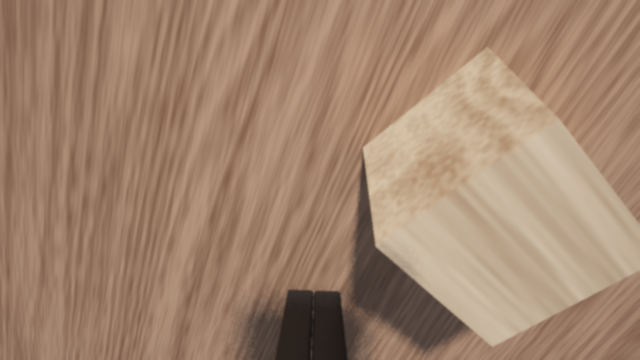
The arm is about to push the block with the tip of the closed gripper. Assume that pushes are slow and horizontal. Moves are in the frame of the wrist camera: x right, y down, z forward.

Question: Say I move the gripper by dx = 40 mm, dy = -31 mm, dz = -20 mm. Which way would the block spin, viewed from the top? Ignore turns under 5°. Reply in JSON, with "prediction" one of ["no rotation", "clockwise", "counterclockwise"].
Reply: {"prediction": "counterclockwise"}
